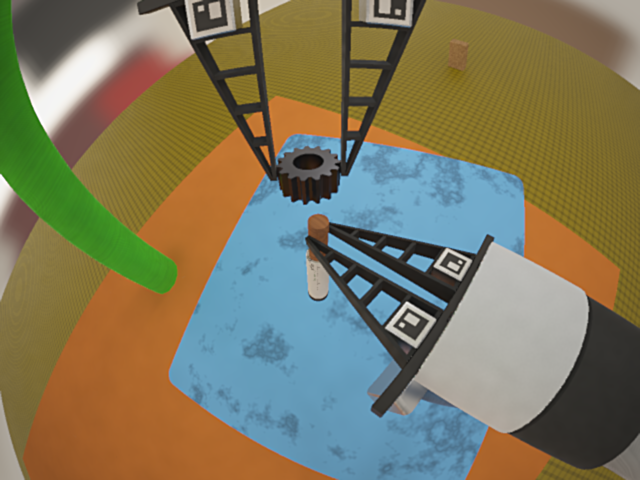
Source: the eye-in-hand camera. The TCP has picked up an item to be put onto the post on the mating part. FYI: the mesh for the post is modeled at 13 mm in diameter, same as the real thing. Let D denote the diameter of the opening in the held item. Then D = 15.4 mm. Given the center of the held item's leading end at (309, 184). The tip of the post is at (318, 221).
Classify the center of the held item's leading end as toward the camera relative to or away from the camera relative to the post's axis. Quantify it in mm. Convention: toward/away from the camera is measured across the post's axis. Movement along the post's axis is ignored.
0 mm
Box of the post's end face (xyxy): [307, 213, 329, 229]
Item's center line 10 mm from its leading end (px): (308, 169)
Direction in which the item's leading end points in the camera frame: [0.02, 0.66, 0.75]
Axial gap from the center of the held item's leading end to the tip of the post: 28 mm
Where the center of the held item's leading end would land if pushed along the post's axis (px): (310, 221)
